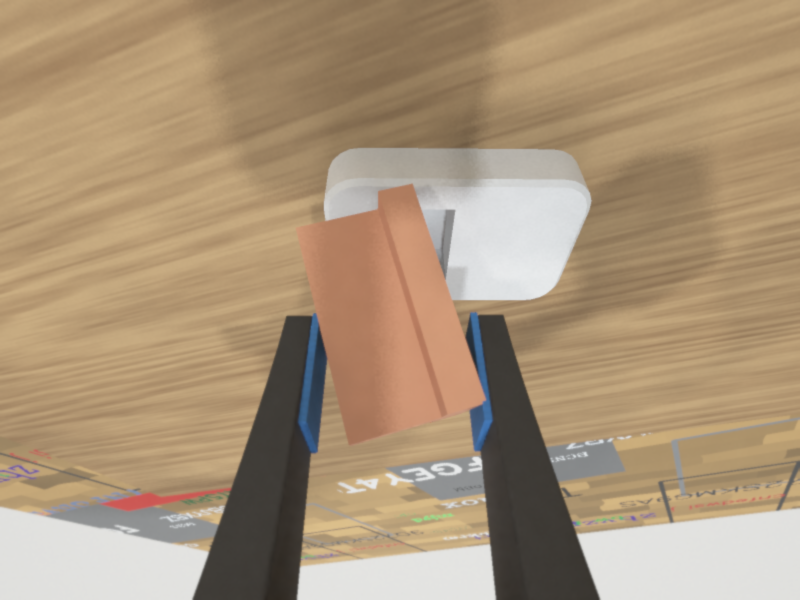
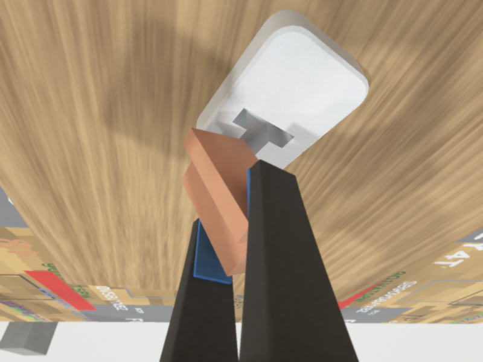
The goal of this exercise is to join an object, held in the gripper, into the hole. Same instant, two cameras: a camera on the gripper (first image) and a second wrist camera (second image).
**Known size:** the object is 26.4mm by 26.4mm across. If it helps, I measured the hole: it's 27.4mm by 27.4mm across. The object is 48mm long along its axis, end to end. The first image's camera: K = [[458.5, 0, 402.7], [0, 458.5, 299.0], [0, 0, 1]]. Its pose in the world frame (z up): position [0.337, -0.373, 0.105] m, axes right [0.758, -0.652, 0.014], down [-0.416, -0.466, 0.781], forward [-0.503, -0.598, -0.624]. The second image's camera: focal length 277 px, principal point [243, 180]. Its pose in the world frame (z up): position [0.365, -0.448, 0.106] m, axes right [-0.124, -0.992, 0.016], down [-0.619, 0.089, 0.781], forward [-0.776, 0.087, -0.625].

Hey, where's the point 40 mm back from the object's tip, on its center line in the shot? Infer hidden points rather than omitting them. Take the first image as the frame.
[401, 390]
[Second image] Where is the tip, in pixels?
[204, 158]
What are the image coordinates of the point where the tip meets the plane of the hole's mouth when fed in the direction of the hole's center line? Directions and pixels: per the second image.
[206, 143]
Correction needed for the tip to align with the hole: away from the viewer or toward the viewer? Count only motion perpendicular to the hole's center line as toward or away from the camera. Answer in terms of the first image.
away
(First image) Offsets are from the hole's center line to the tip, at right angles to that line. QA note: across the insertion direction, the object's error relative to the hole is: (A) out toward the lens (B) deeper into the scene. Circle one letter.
A
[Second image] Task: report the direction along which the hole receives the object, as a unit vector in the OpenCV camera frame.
[-0.02, -0.78, 0.62]
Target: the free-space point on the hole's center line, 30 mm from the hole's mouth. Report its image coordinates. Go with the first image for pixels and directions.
[402, 337]
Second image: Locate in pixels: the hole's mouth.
[251, 142]
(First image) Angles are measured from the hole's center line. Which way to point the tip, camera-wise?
Away from the camera.
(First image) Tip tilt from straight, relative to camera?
20° toward the camera.
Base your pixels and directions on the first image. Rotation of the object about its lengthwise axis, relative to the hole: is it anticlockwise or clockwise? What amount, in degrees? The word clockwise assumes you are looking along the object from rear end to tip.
0°
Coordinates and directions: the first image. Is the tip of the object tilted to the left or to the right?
The tip is tilted to the left.
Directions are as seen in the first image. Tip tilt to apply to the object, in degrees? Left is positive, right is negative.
-17°
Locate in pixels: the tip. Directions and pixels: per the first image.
[354, 226]
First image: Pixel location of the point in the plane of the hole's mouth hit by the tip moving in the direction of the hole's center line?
[356, 199]
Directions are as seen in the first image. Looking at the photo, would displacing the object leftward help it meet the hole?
No
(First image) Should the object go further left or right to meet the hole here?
right
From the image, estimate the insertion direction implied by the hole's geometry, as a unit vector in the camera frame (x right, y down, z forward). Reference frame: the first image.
[-0.01, -0.78, 0.62]
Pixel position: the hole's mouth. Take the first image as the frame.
[401, 247]
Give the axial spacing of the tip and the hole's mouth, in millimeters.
9.7 mm
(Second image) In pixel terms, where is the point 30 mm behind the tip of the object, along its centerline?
[235, 210]
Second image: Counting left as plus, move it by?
-20.2 mm
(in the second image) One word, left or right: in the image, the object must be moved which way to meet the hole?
right
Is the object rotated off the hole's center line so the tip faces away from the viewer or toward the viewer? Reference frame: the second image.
away
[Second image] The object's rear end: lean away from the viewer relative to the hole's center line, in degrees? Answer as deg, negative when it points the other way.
-3
